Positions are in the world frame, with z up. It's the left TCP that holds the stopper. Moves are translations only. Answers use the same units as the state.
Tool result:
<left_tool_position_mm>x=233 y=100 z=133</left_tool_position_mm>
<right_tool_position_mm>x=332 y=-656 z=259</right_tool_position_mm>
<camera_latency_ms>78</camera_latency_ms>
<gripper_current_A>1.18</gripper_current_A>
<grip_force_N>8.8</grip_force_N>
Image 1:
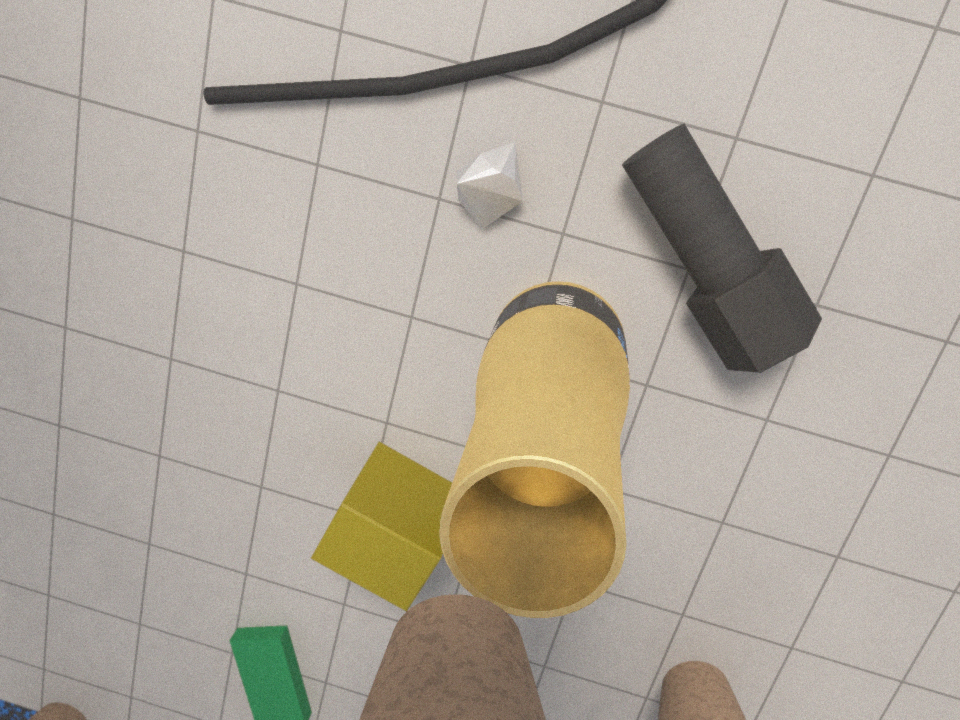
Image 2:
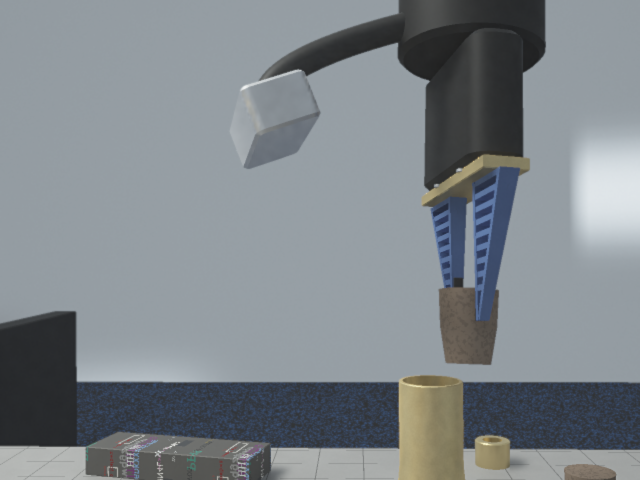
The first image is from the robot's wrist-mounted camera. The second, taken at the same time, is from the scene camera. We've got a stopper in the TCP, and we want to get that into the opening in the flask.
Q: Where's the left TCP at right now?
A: x=233 y=100 z=133
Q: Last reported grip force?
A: 8.8 N
